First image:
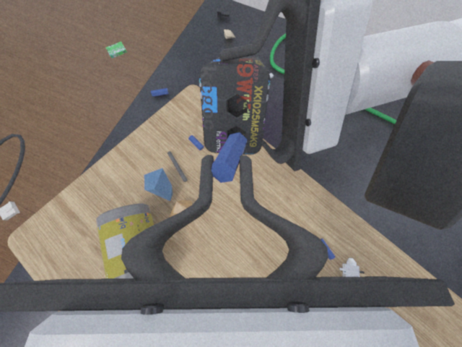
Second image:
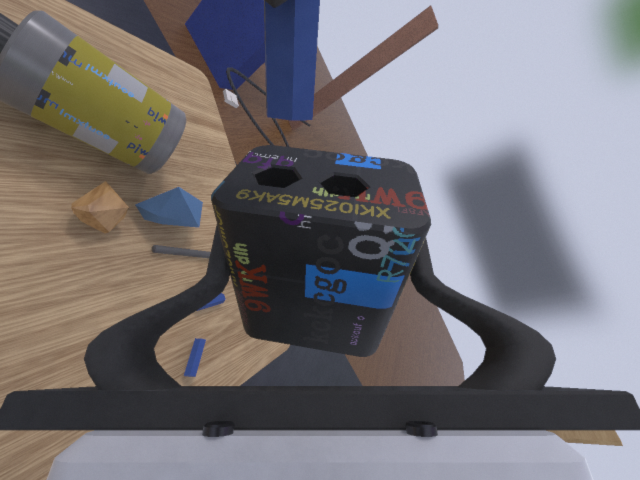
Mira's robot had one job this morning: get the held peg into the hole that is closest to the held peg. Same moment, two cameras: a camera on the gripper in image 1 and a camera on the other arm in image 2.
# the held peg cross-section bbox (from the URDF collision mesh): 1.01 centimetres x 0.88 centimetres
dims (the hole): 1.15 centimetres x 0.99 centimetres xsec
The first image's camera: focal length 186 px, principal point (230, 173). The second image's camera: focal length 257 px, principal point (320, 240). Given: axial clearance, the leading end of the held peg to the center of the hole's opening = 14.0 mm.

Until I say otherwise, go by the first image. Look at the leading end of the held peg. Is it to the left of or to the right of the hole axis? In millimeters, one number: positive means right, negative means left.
+1.1
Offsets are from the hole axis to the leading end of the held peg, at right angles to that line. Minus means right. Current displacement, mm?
-1.1 mm
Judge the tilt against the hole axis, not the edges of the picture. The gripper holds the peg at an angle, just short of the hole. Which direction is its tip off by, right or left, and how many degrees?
Right, 9 degrees
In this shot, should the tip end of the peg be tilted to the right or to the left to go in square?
It should be tilted to the left.
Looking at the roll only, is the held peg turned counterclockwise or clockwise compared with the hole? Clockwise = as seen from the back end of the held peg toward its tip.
Clockwise
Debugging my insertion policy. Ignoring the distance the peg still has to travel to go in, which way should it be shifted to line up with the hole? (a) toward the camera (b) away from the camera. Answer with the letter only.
b
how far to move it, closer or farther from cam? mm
farther, 3.7 mm
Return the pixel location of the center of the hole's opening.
(236, 136)
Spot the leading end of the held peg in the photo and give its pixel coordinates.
(237, 141)
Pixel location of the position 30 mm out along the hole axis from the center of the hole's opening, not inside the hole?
(232, 165)
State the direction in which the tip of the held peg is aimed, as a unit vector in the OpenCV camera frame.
[0.23, -0.56, 0.80]
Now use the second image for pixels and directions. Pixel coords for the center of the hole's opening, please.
(276, 175)
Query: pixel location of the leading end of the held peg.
(288, 116)
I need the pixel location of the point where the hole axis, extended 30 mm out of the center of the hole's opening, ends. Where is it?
(267, 10)
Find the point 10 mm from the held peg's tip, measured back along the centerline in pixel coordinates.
(290, 56)
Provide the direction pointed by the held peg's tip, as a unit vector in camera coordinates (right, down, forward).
[-0.08, 0.85, 0.53]
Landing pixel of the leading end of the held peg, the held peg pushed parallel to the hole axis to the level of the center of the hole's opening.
(290, 179)
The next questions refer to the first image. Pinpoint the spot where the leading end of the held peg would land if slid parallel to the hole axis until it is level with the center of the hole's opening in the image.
(238, 130)
